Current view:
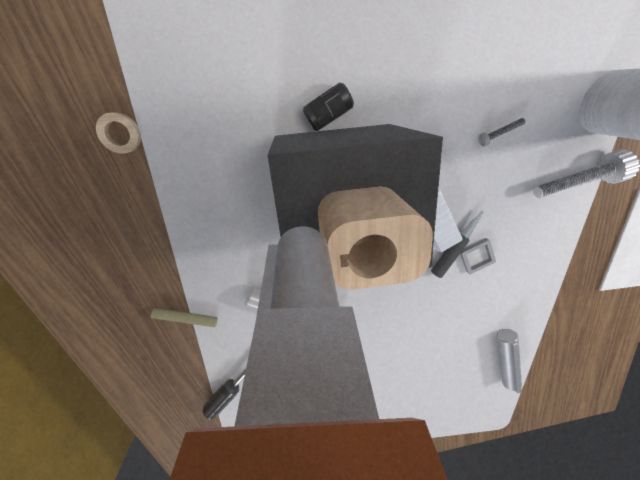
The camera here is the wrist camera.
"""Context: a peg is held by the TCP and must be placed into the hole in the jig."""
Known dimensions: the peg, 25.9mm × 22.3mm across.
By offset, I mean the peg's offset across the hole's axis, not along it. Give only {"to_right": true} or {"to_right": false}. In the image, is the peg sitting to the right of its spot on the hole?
{"to_right": false}
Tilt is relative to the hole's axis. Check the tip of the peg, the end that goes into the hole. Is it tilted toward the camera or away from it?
Toward the camera
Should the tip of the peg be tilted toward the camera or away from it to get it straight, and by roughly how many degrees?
Away from the camera, 2°
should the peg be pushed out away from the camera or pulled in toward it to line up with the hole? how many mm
pushed out away from the camera, 16 mm
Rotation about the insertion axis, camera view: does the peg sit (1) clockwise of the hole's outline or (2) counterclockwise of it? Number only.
1
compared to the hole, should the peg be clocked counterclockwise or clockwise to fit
counterclockwise
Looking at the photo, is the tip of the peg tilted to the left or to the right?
To the right.
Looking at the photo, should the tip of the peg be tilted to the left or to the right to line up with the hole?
To the left.
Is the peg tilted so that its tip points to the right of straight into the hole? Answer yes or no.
yes
